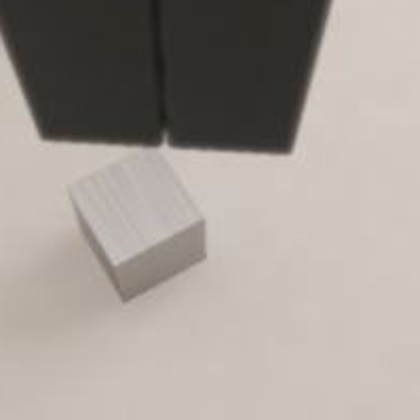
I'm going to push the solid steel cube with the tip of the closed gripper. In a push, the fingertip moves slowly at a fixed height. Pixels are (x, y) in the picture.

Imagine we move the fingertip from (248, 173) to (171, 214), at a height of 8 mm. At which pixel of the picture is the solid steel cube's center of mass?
(139, 224)

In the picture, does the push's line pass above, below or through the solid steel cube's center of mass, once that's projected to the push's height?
Through it

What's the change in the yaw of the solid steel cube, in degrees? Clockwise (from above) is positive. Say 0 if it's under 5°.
0
